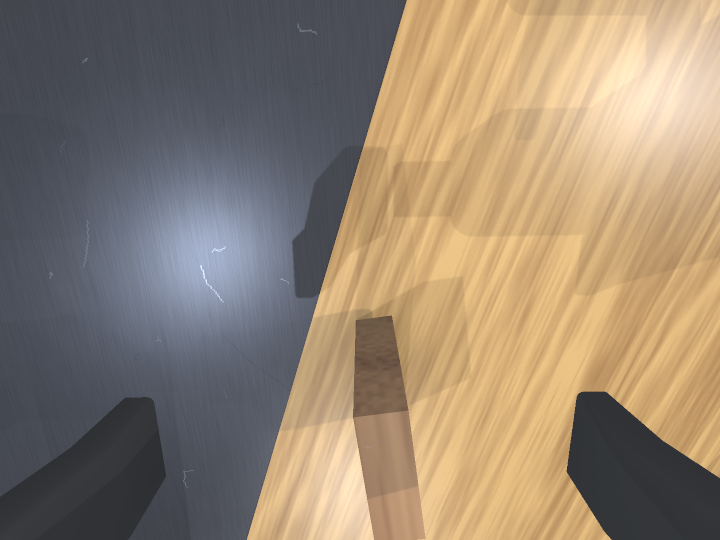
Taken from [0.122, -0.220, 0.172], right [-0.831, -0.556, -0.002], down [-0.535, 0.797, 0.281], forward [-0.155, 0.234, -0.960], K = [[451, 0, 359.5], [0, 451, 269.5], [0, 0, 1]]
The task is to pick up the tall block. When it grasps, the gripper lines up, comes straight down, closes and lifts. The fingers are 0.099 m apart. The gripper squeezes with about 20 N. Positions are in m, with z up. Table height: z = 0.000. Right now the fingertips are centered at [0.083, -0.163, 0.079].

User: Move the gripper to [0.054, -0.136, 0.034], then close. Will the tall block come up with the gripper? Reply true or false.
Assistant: true

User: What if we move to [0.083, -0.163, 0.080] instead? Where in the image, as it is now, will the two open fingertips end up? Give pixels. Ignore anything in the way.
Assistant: [158, 442] and [573, 437]

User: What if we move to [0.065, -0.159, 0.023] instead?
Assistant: [264, 375] and [533, 371]

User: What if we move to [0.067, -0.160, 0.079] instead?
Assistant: [210, 479] and [609, 475]

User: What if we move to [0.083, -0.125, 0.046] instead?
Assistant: [150, 458] and [449, 454]
